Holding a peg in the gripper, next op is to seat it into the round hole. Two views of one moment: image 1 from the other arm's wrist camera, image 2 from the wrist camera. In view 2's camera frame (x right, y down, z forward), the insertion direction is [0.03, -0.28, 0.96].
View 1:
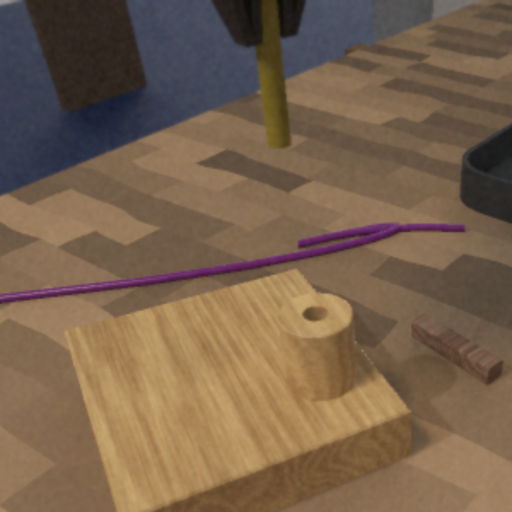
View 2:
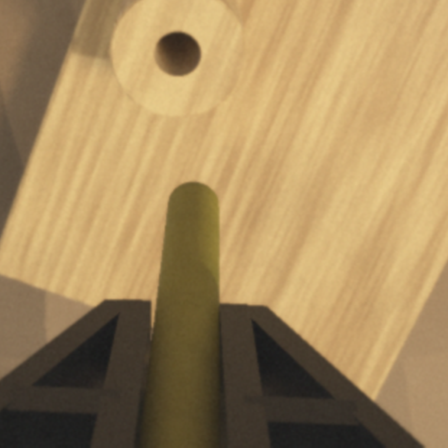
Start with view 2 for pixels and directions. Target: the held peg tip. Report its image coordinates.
(193, 205)
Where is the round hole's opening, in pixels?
(177, 54)
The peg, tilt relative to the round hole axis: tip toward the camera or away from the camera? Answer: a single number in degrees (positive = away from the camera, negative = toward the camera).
0
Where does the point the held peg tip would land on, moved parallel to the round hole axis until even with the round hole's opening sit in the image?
(196, 70)
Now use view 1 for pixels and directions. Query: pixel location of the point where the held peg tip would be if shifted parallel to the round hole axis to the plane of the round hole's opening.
(301, 314)
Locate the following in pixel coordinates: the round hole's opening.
(315, 313)
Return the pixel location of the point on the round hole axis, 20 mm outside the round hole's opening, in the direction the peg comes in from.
(307, 245)
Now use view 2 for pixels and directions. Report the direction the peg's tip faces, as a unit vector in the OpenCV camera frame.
[0.05, -0.28, 0.96]
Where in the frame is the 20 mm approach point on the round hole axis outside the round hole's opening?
(173, 99)
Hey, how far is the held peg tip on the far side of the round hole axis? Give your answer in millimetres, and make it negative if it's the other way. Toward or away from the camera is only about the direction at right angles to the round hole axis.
2.2
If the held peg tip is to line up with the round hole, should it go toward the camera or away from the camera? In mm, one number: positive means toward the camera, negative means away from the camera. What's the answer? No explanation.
2.2
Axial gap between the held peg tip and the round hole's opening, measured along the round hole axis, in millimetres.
44.4 mm
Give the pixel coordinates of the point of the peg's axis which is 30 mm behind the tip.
(182, 406)
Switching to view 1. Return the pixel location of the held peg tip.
(279, 144)
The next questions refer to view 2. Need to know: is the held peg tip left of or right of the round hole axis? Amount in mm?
right, 2.8 mm
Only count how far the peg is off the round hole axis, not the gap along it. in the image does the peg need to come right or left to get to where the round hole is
left
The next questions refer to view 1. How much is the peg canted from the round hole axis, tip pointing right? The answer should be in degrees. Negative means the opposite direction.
-1
